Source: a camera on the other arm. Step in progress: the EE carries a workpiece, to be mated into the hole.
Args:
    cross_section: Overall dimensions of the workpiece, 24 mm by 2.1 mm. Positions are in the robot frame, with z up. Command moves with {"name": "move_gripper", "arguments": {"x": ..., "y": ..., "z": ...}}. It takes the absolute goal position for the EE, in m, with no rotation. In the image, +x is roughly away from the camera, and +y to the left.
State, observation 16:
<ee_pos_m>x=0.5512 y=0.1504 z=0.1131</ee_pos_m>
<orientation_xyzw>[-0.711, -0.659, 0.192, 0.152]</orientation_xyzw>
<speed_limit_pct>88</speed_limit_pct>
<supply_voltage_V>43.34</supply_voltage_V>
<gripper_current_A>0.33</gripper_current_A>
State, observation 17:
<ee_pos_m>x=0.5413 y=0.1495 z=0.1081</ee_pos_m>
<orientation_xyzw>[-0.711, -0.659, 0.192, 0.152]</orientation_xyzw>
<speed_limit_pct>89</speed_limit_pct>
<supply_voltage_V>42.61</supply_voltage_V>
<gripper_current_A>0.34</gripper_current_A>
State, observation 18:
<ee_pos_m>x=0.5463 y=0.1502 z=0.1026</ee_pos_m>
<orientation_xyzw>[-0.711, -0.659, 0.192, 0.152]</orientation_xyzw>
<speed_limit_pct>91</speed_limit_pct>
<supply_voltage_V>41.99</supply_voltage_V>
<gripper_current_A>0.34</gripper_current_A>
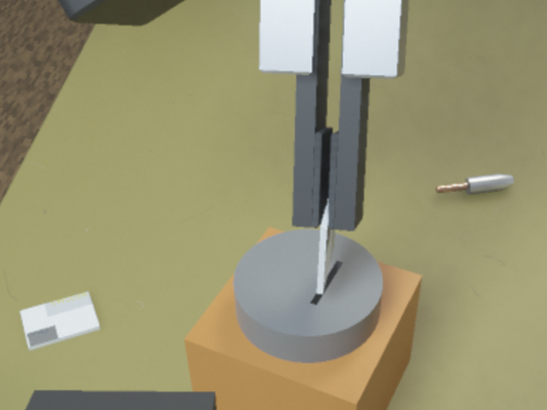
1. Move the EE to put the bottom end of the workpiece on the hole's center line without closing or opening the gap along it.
{"name": "move_gripper", "arguments": {"x": 0.5488, "y": 0.1498, "z": 0.1026}}
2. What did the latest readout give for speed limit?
91%
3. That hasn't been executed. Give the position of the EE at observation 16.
x=0.5512 y=0.1504 z=0.1131
